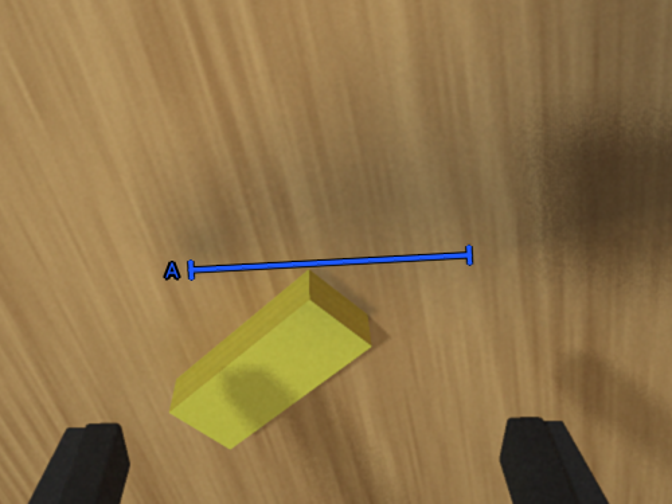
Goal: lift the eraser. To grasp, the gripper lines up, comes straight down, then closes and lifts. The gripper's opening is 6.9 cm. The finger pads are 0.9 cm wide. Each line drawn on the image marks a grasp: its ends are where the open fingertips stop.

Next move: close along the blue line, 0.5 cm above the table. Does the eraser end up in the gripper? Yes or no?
No
